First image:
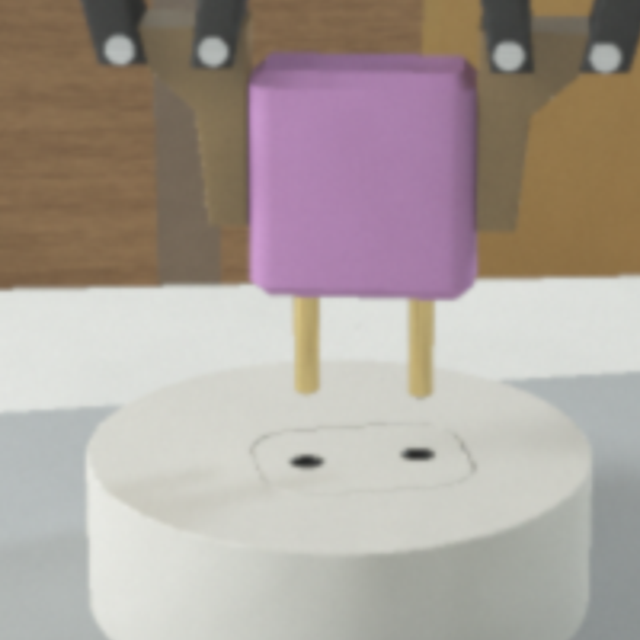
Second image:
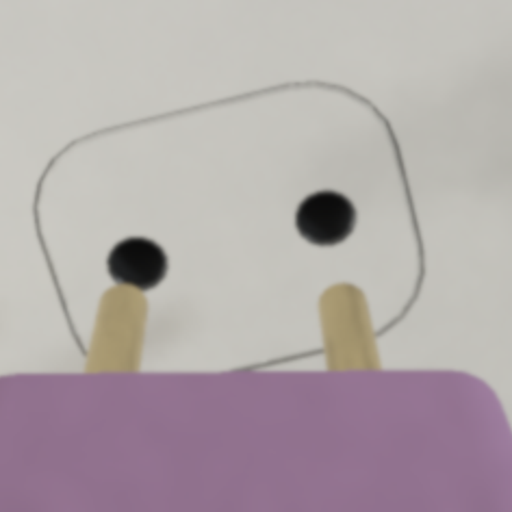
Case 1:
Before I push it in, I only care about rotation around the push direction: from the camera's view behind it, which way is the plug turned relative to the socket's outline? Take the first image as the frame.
Clockwise
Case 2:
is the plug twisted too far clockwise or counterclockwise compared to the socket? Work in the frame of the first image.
clockwise
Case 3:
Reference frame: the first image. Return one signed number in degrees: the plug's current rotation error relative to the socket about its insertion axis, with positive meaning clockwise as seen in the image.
14.7
